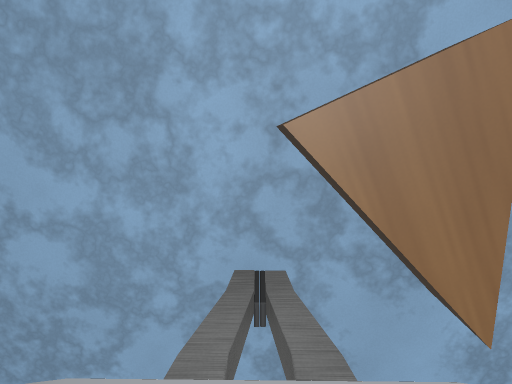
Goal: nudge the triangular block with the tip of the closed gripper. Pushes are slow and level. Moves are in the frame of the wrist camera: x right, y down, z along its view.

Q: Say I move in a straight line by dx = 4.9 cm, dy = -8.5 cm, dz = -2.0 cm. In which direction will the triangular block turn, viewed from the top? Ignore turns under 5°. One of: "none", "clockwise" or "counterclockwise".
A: clockwise

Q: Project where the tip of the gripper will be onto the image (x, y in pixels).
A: (382, 84)

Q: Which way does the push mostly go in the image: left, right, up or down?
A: up
